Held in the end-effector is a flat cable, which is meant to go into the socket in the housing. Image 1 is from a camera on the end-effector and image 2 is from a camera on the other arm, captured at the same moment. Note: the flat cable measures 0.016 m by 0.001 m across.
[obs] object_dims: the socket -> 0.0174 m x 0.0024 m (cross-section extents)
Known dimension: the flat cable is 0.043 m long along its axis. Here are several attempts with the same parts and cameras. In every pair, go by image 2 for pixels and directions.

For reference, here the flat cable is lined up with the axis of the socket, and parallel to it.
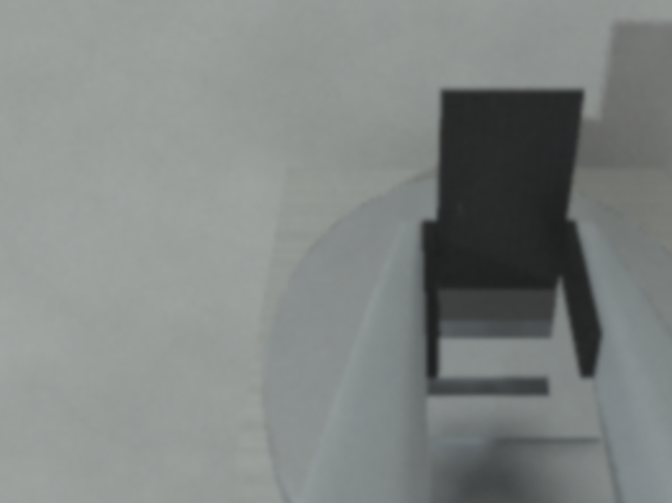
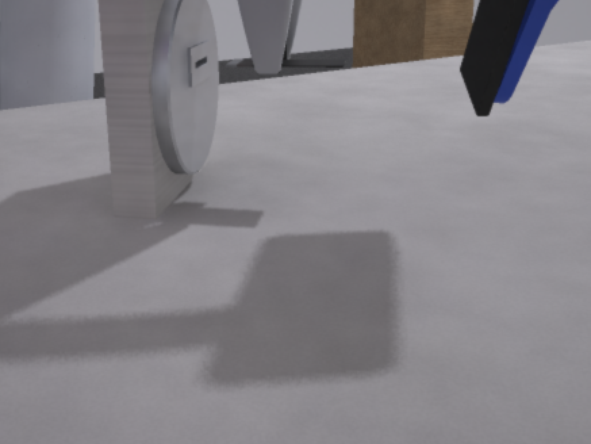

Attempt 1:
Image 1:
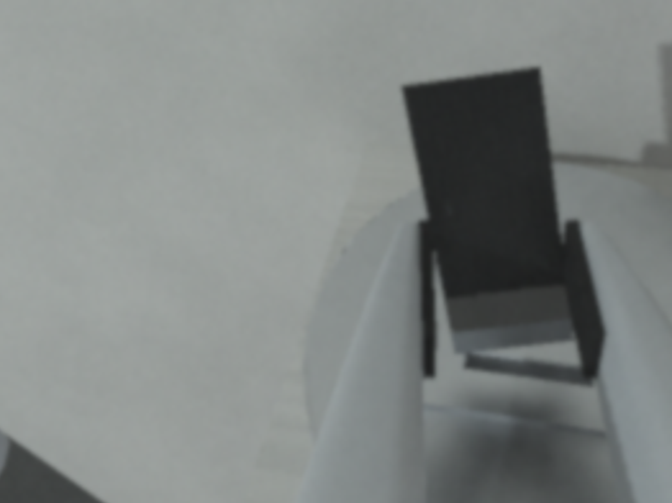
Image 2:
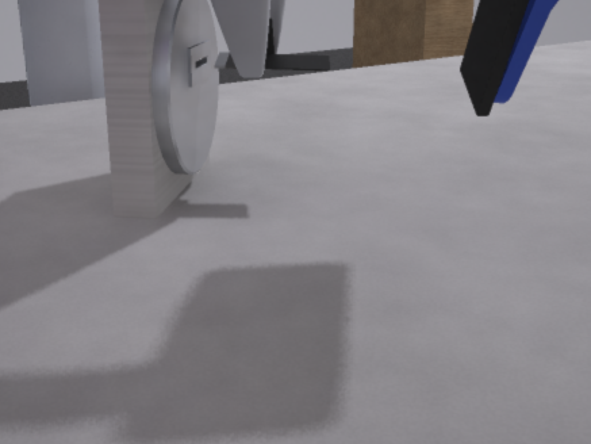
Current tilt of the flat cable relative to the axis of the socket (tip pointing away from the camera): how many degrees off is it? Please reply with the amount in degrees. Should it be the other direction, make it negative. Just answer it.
-6.6

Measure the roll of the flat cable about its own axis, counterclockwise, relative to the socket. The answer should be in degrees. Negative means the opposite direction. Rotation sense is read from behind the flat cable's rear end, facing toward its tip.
11.3

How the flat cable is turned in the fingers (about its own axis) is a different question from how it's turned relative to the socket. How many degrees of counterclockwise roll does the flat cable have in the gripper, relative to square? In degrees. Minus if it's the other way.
-0.5

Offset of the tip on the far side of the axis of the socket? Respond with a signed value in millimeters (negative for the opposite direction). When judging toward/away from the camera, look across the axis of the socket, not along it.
1.7

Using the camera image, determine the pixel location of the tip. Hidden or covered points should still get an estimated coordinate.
[217, 59]

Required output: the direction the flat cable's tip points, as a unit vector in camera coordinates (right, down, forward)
[-0.99, -0.04, 0.10]

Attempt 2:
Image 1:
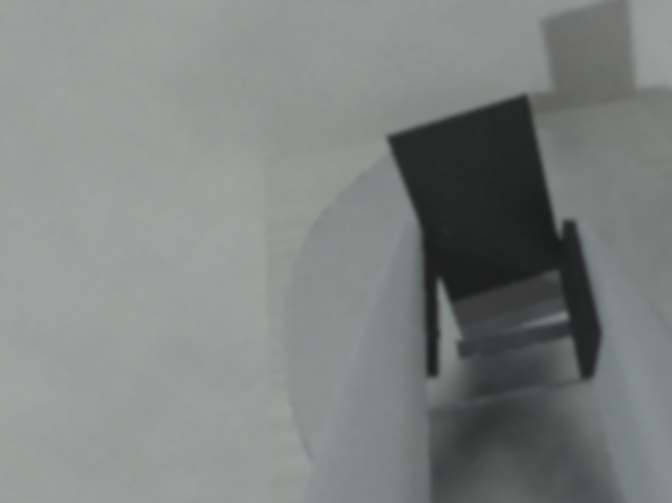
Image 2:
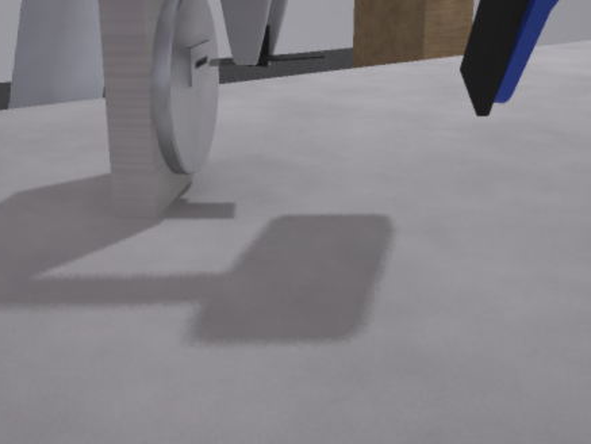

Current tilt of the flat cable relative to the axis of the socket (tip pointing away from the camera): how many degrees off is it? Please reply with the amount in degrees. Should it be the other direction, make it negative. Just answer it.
-10.8

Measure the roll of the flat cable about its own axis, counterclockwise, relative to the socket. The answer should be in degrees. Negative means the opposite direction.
-0.4

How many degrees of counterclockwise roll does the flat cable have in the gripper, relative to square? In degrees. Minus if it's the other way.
9.9

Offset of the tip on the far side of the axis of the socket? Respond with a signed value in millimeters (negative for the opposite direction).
0.1

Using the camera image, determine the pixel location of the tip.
[209, 62]

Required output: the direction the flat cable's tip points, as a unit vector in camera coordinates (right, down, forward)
[-1.00, 0.07, 0.04]
